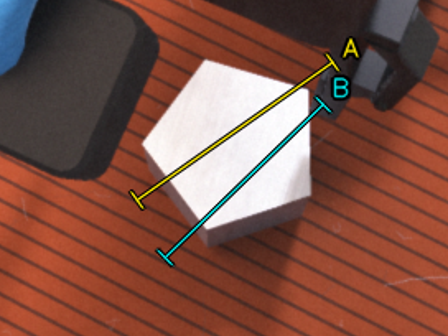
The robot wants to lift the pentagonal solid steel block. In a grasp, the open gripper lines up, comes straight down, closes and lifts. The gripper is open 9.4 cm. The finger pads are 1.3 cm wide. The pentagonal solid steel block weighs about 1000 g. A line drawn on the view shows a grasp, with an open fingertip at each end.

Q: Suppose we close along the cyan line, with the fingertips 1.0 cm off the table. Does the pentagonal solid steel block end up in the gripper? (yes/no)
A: yes
